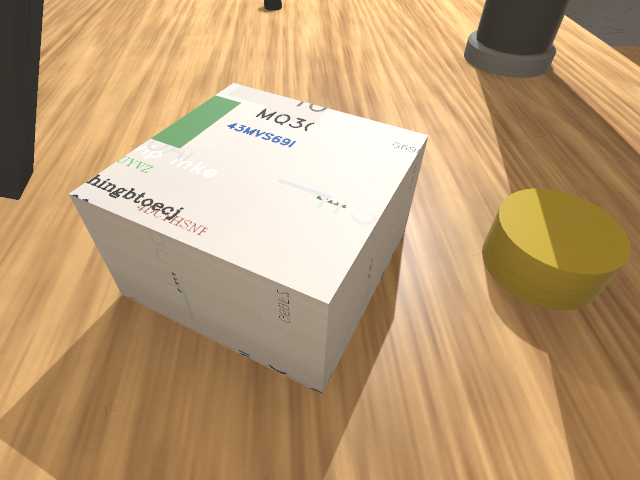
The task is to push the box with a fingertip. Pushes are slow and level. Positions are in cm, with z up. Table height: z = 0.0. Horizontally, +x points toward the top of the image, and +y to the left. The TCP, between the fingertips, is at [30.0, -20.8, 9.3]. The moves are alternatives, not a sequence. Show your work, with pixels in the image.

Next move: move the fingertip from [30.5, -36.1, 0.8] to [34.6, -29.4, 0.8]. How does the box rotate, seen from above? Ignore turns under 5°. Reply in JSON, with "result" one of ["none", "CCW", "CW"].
Center of mass: [271, 216]
Path: [426, 325] to [291, 259]
The line of the push goes through the center of mass.
That leaves almost no lever to turn it.
Answer: {"result": "none"}

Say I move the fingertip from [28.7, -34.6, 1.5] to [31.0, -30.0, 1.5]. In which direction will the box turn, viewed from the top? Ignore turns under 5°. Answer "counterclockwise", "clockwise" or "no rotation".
Center of mass: [271, 216]
Path: [403, 352] to [299, 306]
Looking along the push, its line passes 3.1 cm left of the center of mass.
Pushing on the left turns it clockwise.
Answer: clockwise

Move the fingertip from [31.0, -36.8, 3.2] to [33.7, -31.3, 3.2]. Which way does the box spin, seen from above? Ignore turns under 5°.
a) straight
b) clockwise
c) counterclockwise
Center of mass: [271, 216]
Path: [451, 288] to [329, 242]
Looking along the push, its line passes 0.1 cm left of the center of mass.
That leaves almost no lever to turn it.
Answer: a

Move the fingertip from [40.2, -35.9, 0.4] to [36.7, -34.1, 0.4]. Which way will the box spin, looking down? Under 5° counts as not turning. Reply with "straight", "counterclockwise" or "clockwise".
Center of mass: [271, 216]
Path: [394, 201] to [372, 240]
Looking along the push, its line passes 4.5 cm left of the center of mass.
Pushing on the left turns it clockwise.
Answer: clockwise

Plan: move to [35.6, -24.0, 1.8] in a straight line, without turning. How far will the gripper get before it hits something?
Path of the gripper's tip: [10, 186] to [193, 232]
Height above the table: 9.3 cm to 1.8 cm
After 3.1 cm, a finger hits the box at [103, 199].
Answer: About 3.1 cm

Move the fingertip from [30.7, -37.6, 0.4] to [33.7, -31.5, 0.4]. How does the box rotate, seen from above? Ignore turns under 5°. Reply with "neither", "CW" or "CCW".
Center of mass: [271, 216]
Path: [453, 326] to [330, 277]
The line of the push goes through the center of mass.
That leaves almost no lever to turn it.
Answer: neither

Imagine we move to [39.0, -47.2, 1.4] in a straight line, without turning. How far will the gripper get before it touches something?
Path of the gripper's tip: [10, 186] to [581, 205]
Height above the table: 9.3 cm to 1.4 cm
After 8.7 cm, a finger hits the box at [275, 188].
Answer: About 8.7 cm

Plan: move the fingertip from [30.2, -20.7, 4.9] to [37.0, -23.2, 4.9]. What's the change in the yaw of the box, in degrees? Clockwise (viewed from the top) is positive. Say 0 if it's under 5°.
Center of mass: [271, 216]
Path: [66, 271] to [171, 170]
Looking along the push, its line passes 5.5 cm left of the center of mass.
Pushing on the left turns it clockwise.
Answer: 34
